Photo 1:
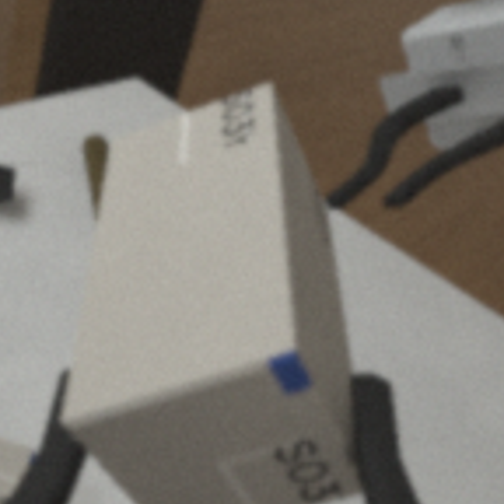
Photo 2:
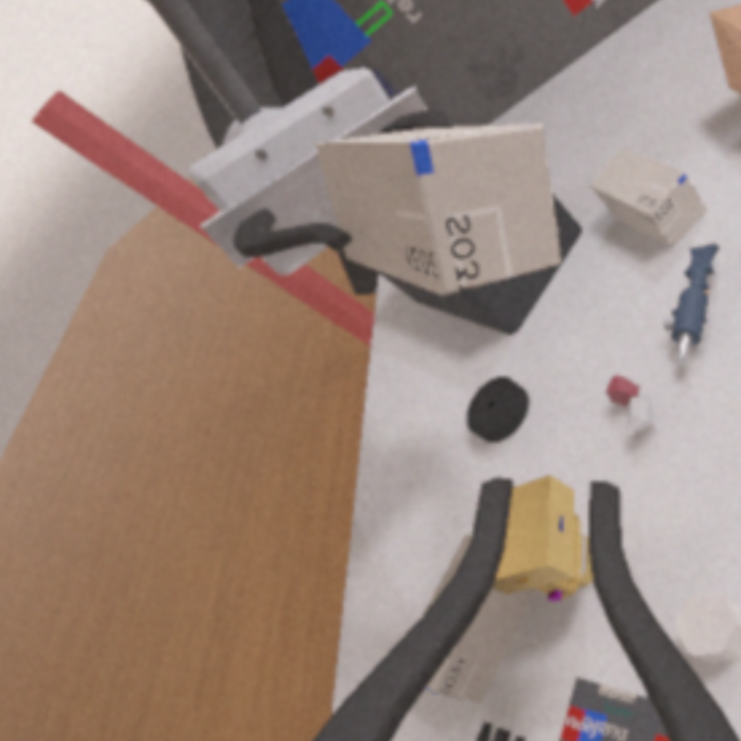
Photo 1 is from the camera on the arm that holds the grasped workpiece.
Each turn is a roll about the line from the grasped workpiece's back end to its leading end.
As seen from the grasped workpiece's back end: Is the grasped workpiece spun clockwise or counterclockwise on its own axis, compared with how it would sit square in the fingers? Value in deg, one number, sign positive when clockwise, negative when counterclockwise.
-24

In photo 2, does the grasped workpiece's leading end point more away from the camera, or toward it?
toward

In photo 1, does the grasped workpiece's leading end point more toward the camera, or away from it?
away
